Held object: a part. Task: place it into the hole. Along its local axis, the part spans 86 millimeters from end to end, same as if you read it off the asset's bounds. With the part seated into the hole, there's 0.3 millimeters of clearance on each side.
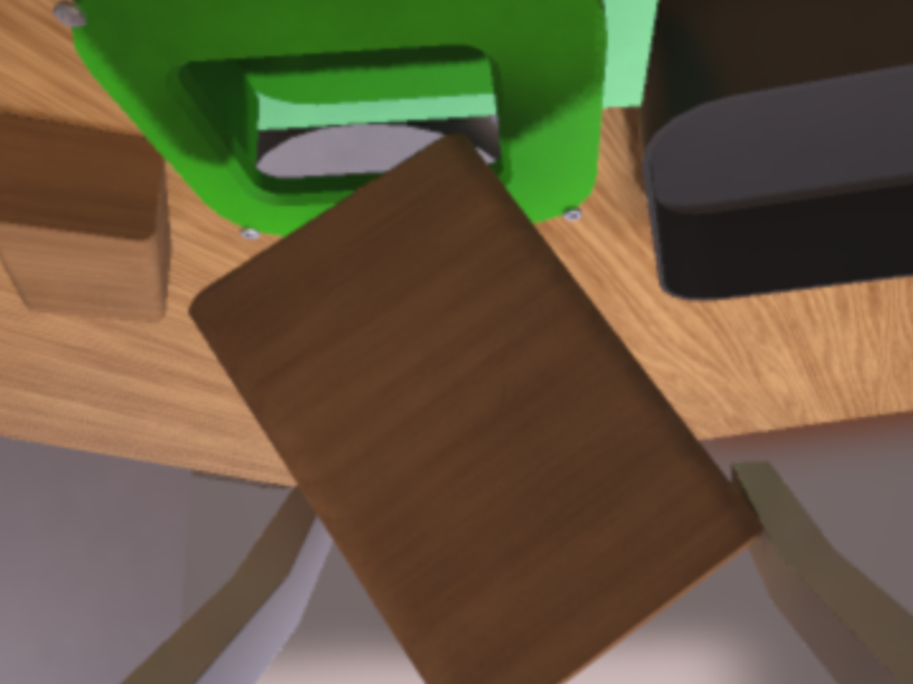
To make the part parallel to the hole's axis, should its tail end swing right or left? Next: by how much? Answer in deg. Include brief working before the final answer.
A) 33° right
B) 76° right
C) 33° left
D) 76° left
Leading end at (354, 260)
50 mm back along its center line: (497, 464)
If it were straight, that would be at (349, 511)
The difference has a component of 145.9 px right
At about 5.43 px/mm, that's 145.9 / 5.43 = 26.9 mm
Its tail end leans asin(26.9 / 50) = 33° that way, so its leading end points left
Answer: C

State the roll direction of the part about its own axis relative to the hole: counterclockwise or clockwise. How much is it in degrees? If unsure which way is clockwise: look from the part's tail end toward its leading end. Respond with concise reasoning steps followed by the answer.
Across its leading end, its midline runs from (232, 340) to (471, 184)
Matched to the hole, that would run from (232, 340) to (471, 184)
So it's rolled about 0°
Answer: 0°

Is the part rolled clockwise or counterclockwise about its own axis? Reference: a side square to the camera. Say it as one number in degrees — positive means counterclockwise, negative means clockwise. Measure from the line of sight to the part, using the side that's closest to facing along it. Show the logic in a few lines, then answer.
Across its leading end, its midline runs from (232, 340) to (471, 184)
Square to the camera, that would run from (233, 341) to (471, 183)
So it's rolled about 1° clockwise
Answer: -1

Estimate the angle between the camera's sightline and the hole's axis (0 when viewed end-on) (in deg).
55°

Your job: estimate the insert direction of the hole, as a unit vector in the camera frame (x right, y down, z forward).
[-0.05, -0.96, 0.27]

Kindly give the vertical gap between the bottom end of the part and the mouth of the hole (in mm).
28.3 mm

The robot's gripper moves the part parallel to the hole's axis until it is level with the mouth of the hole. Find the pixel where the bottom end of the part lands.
(357, 138)

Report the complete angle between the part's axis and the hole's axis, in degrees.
33°
